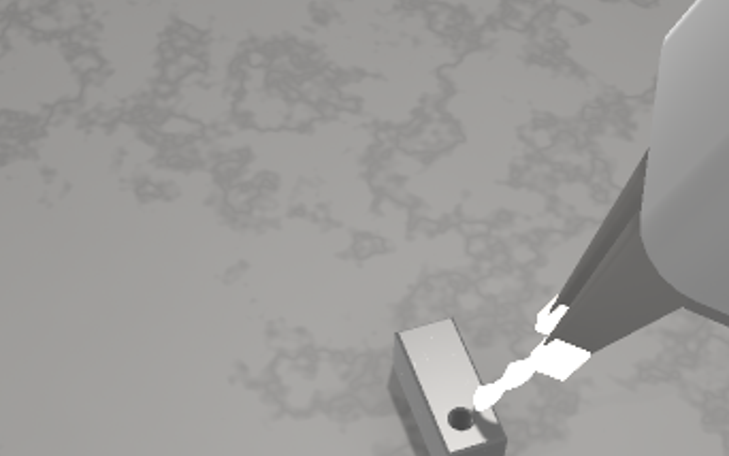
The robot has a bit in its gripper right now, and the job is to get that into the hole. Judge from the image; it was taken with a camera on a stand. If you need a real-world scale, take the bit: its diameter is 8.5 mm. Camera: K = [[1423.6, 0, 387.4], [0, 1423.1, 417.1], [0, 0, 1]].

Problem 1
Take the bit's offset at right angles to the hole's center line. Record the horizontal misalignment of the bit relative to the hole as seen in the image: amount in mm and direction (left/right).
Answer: 5.5 mm right

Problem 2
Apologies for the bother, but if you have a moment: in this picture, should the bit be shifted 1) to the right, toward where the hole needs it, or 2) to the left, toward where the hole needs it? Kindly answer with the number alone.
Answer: 2

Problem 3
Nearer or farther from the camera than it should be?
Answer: farther

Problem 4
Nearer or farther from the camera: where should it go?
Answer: nearer

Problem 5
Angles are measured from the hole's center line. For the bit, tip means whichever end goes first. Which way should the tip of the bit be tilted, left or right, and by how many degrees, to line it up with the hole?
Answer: Right, 28.5 degrees

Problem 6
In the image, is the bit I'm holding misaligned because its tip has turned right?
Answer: No

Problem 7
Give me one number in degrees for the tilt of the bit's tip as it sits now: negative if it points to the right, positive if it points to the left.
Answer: +28.5°
